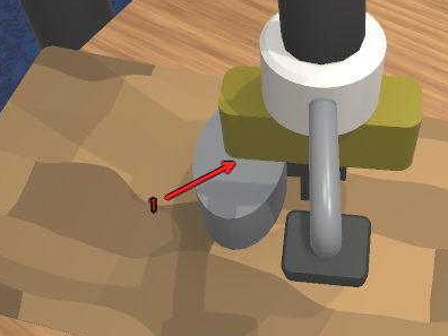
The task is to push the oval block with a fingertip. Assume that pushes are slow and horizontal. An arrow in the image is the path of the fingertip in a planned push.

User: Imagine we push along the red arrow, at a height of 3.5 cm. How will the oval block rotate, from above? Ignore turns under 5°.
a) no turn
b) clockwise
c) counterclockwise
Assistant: a
